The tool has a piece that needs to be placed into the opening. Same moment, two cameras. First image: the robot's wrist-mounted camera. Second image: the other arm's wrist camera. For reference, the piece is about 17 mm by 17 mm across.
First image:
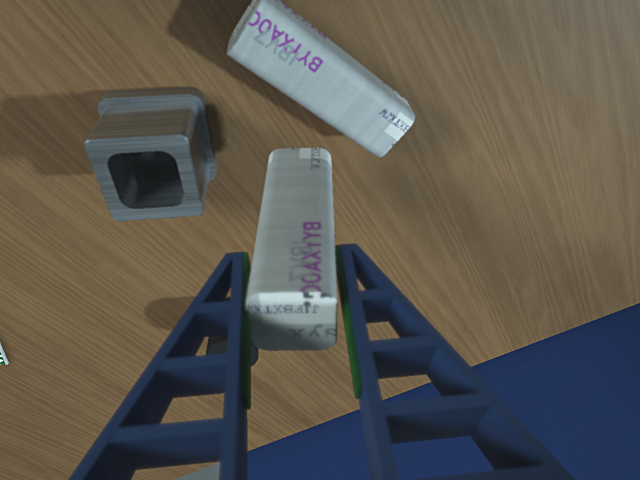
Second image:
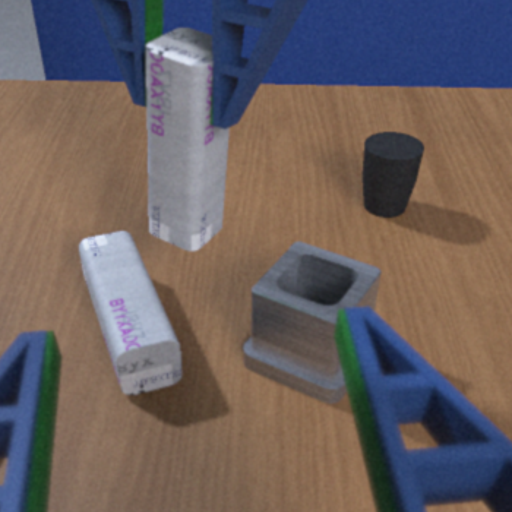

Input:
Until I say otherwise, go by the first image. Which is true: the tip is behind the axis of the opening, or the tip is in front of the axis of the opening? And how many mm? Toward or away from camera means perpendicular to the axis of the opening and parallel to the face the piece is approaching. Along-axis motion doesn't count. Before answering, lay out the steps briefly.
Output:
The first image: tip at (300, 174), opening at (147, 181)
The second image: tip at (186, 228), opening at (317, 278)
Let g be the gap along the axis, d the offset away from the first image's camera, and s the offset to the right in the first image
s ≈ 41.3 mm
In the first image it looks -15.8 mm out along the axis: 0.58 g + 0.79 d - 0.21 s = -15.8
In the second image it looks -38.8 mm across the axis (right is positive): 0.6 d - 0.8 s = -38.8
Solving: g = 0.8 mm, d = -9.6 mm
Answer: in front, 9.6 mm
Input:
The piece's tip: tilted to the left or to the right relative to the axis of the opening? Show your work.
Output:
Tip at (300, 174)
50 mm back along its center line: (293, 309)
If it were straight, that would be at (316, 309)
The difference has a component of 22.2 px to the left
At about 4.94 px/mm, that's 22.2 / 4.94 = 4.5 mm
Its rear end leans asin(4.5 / 50) = 5° that way, so its tip points to the right
Answer: right
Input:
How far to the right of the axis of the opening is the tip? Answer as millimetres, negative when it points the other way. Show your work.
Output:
Tip at (300, 174), opening at (147, 181)
Gap along the axis ≈ 0.9 mm
Pushed straight in, it lands at (300, 173)
Its miss has a component of 151.4 px to the right
Scale that way ≈ 3.67 px/mm
Offset = 151.4 / 3.67 = 41.3 mm
Answer: +41.3
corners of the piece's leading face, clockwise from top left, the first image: (267, 148), (331, 147), (331, 199), (273, 200)
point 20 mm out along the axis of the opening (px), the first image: (131, 226)
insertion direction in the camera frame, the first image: [-0.09, -0.64, 0.76]
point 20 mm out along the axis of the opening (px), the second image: (323, 214)
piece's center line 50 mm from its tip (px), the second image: (190, 60)
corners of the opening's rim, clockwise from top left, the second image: (302, 251), (363, 271), (334, 309), (270, 286)
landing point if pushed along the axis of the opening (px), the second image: (186, 231)
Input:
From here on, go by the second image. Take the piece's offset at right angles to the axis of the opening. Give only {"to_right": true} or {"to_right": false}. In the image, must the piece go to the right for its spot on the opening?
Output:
{"to_right": true}
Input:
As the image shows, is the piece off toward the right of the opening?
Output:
No
